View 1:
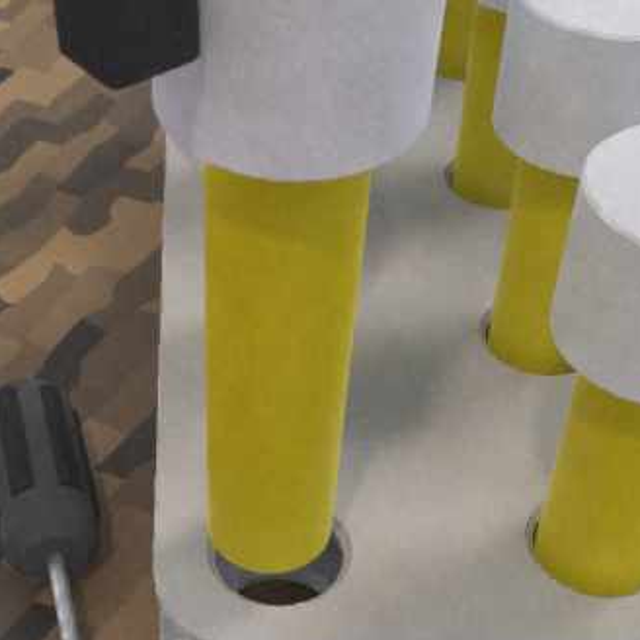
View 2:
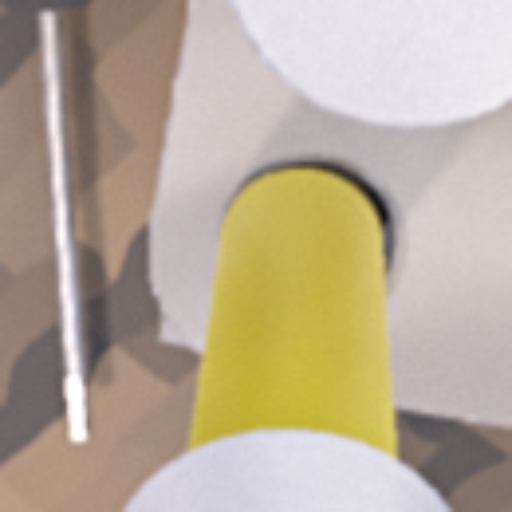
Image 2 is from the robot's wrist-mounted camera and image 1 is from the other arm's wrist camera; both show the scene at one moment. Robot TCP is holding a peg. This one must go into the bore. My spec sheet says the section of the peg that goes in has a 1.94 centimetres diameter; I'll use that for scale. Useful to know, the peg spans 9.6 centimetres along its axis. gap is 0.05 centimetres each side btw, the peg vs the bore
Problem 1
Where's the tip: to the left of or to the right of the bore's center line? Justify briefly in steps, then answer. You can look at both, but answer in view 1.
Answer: Tip at (269, 527), bore at (279, 549)
Gap along the axis ≈ 3.7 mm
Pushed straight in, it lands at (269, 543)
Its miss has a component of 10.4 px to the left
Scale that way ≈ 6.31 px/mm
Offset = 10.4 / 6.31 = 1.6 mm
Final answer: Left
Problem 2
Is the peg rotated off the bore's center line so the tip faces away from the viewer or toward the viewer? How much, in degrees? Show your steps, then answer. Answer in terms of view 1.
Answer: Tip at (269, 527)
50 mm back along its center line: (282, 270)
If it were straight, that would be at (270, 261)
The difference has a component of 8.1 px toward the viewer
At about 4.91 px/mm, that's 8.1 / 4.91 = 1.6 mm
Its rear end leans asin(1.6 / 50) = 2° that way, so its tip points away from the viewer
Final answer: Away, 2°
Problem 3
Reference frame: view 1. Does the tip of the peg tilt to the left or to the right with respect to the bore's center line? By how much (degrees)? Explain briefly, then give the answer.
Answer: Tip at (269, 527)
50 mm back along its center line: (282, 270)
If it were straight, that would be at (270, 261)
The difference has a component of 11.8 px to the right
At about 7.99 px/mm, that's 11.8 / 7.99 = 1.5 mm
Its rear end leans asin(1.5 / 50) = 2° that way, so its tip points to the left
Final answer: Left, 2°
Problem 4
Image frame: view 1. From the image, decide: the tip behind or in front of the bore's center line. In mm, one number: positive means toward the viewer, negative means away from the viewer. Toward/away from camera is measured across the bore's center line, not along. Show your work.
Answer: View 1: tip at (269, 527), bore at (279, 549)
View 2: tip at (301, 241), bore at (312, 243)
Let g be the gap along the axis, d the offset away from view 1's camera, and s the offset to the right in view 1
s ≈ -1.6 mm
In view 1 it looks 3.3 mm out along the axis: 0.65 g + 0.76 d = 3.3
In view 2 it looks -0.1 mm out along the axis: 0.36 g - 0.92 d + 0.15 s = -0.1
Solving: g = 3.6 mm, d = 1.3 mm
Final answer: -1.3
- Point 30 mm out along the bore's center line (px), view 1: (281, 408)
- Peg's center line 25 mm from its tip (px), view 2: (297, 333)
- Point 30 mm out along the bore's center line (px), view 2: (304, 344)
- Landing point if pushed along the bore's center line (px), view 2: (302, 231)
